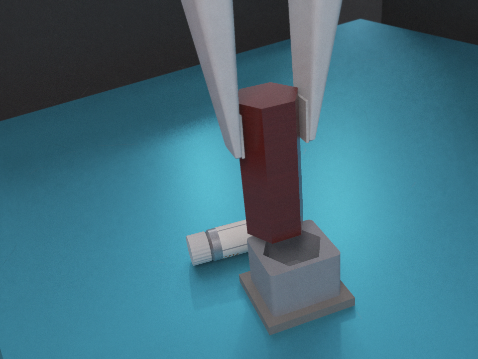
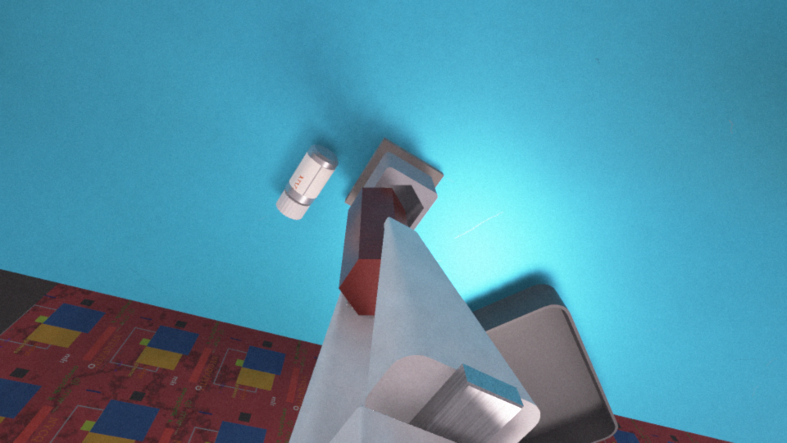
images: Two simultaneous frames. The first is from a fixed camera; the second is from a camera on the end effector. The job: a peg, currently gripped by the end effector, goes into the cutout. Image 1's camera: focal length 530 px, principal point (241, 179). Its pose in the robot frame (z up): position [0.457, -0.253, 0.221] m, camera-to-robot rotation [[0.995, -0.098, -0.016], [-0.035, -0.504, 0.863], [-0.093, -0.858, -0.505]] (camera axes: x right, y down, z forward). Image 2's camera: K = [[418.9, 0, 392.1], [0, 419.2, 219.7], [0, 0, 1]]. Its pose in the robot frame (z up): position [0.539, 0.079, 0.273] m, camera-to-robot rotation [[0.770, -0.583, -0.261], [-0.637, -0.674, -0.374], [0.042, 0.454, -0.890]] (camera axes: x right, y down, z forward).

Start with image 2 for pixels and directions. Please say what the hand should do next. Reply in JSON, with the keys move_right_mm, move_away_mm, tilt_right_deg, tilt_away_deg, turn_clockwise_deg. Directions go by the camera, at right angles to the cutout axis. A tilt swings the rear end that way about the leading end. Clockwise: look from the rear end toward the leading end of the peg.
{"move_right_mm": 12.0, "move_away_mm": 2.9, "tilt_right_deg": 0, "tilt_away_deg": 0, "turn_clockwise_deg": 0}
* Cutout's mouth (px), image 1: (292, 245)
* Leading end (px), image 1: (275, 225)
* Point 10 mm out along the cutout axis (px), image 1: (291, 231)
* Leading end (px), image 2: (376, 210)
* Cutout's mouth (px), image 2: (396, 207)
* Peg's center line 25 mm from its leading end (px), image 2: (377, 230)
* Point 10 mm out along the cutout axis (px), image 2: (396, 214)
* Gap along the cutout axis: 8.5 mm
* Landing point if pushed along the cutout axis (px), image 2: (376, 204)
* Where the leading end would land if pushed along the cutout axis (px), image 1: (276, 237)
